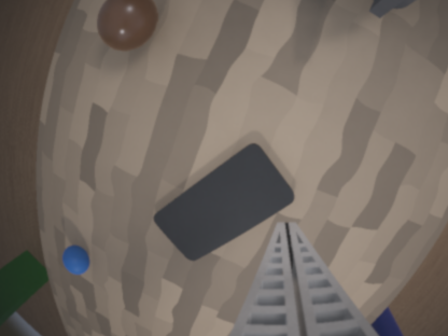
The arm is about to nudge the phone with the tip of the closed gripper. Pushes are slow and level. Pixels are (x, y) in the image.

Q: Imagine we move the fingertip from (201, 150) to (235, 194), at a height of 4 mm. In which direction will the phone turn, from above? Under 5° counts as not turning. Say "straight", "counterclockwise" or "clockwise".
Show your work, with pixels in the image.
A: In the image, it goes mostly down.
The center of mass is at (218, 209).
The push's line passes right of the center of mass.
Pushing down, right of the center of mass, turns it clockwise.
Answer: clockwise
